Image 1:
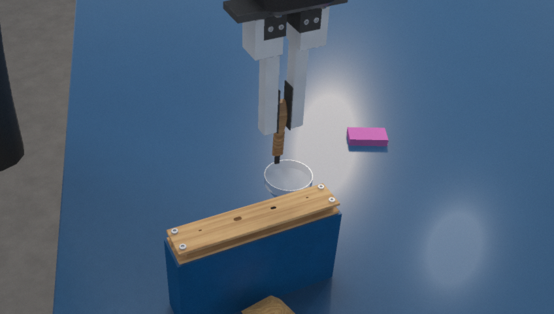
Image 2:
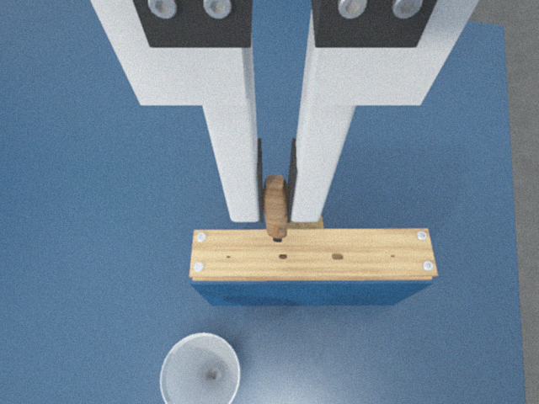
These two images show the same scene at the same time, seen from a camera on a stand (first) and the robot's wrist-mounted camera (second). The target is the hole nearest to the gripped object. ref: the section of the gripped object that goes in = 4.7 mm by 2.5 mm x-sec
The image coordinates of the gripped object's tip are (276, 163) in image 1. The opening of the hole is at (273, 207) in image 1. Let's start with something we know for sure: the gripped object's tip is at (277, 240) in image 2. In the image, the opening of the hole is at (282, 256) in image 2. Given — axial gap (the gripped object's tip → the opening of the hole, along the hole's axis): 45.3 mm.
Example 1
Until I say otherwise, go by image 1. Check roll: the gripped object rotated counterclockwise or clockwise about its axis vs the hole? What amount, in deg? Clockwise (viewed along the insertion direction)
Hard to tell from this view: probably between 36.0° clockwise and 4.0° clockwise. I'd look again from closer, or from another side.
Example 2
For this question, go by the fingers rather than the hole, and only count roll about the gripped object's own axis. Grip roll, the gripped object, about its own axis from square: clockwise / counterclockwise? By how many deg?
Unclear from this view: probably between 36.0° clockwise and 4.0° clockwise. A closer look or another angle would help.
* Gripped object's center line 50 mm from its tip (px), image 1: (280, 112)
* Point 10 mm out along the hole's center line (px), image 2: (283, 251)
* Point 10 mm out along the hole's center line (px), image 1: (273, 199)
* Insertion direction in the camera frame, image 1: [-0.05, 0.79, 0.61]
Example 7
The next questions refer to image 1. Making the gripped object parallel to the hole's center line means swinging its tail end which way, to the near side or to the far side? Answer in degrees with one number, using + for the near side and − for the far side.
0.9
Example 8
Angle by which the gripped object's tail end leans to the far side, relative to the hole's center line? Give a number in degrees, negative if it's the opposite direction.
0.9
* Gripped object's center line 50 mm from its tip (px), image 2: (275, 196)
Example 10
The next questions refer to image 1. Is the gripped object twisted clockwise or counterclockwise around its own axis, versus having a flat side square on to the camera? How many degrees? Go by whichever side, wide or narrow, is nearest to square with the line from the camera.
Unclear from this view: probably between 25.0° clockwise and 38.0° counterclockwise. A closer look or another angle would help.
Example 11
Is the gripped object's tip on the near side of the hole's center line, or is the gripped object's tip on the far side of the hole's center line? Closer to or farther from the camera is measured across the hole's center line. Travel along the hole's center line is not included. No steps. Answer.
Far side
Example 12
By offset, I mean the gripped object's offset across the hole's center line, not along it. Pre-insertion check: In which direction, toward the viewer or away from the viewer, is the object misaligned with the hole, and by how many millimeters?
Away from the viewer, 6 mm
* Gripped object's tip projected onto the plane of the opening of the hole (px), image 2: (277, 264)
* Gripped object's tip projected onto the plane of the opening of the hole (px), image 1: (274, 203)
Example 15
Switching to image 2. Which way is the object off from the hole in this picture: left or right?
left
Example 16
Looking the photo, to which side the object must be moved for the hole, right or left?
Right
